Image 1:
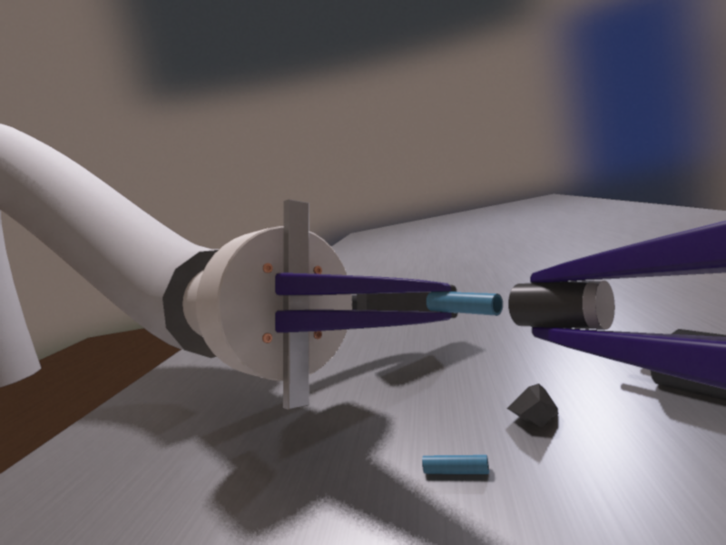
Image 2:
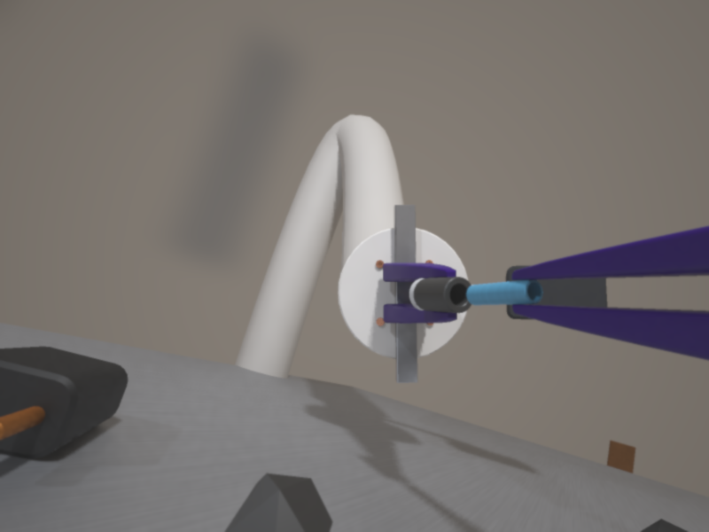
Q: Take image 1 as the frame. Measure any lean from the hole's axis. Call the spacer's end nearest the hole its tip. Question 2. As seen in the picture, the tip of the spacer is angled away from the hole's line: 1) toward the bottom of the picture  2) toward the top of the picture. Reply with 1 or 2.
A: 1

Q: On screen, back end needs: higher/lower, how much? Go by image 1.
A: Lower, 2.8°

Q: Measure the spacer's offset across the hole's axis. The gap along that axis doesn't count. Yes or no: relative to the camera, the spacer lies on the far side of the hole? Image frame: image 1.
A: No
